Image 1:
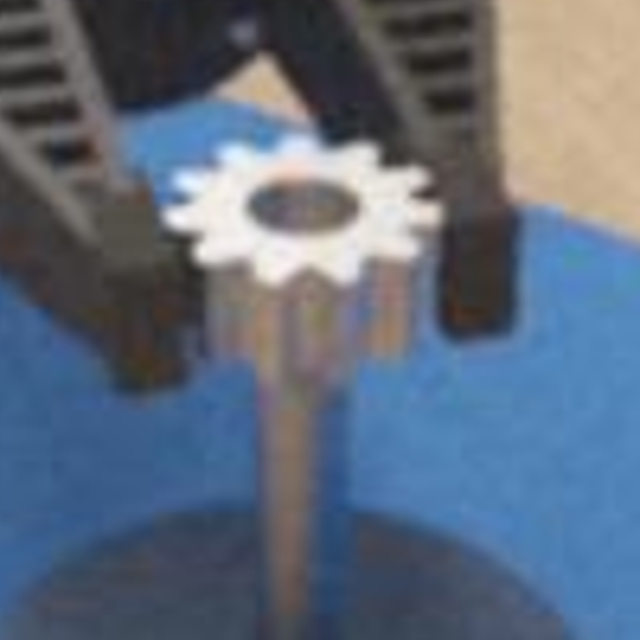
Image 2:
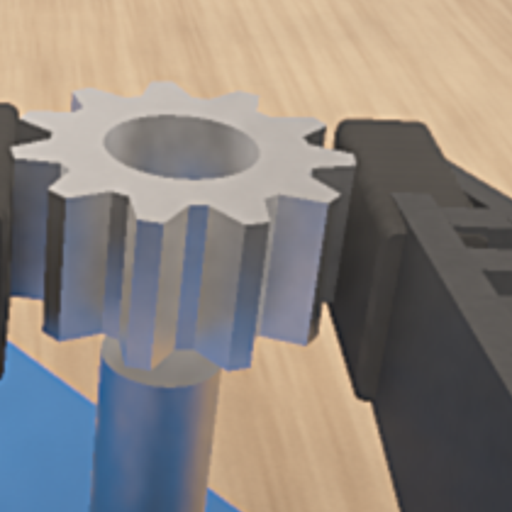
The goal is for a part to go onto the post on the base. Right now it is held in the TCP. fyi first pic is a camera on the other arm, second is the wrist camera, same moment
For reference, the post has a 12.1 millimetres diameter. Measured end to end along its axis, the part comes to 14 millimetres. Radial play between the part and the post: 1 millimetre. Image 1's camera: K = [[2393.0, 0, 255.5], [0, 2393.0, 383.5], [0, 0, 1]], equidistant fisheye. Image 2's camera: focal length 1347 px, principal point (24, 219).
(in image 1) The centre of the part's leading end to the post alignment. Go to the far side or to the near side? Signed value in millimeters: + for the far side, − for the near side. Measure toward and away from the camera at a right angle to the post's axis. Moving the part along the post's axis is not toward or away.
0
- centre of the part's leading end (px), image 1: (302, 310)
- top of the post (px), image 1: (301, 366)
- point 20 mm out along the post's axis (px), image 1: (303, 224)
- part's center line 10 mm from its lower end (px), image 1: (302, 238)
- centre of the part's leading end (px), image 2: (168, 281)
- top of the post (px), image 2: (161, 352)
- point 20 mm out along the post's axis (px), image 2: (179, 170)
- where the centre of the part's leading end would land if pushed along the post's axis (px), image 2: (161, 352)
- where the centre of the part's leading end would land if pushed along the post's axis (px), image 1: (301, 366)
